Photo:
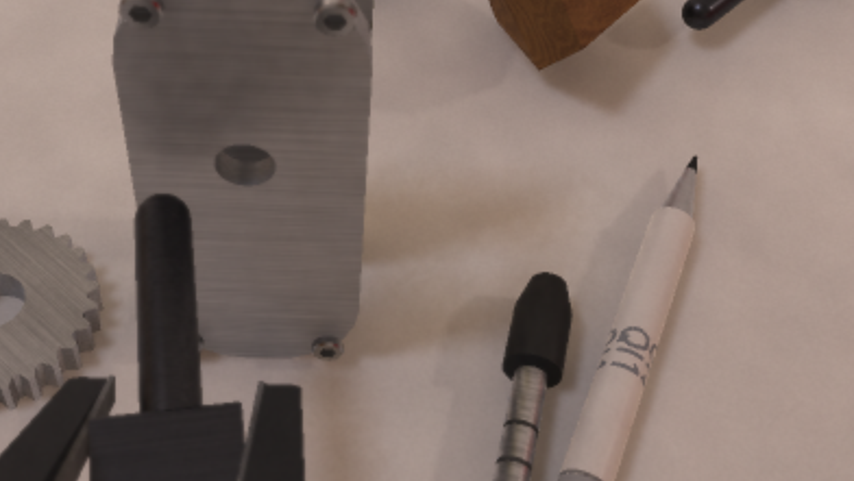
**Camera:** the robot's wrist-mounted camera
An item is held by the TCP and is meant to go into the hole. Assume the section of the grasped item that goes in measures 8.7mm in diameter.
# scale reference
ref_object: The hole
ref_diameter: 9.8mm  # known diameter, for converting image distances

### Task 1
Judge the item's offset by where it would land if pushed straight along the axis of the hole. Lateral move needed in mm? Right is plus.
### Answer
12.0 mm
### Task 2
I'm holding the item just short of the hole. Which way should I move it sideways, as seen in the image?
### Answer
Right.
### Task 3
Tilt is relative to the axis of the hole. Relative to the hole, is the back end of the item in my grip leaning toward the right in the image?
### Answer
Yes
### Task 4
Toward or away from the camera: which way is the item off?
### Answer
Away from the camera
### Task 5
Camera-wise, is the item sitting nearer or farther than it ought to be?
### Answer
farther
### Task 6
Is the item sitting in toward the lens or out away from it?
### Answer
out
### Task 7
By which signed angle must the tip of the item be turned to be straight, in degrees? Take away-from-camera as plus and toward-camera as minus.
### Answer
+4°
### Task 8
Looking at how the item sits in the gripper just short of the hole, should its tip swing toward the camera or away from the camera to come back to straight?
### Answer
Its tip should swing 4° away from the camera.
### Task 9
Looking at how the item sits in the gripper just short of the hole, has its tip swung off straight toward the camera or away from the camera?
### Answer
Its tip has swung 4° toward the camera.
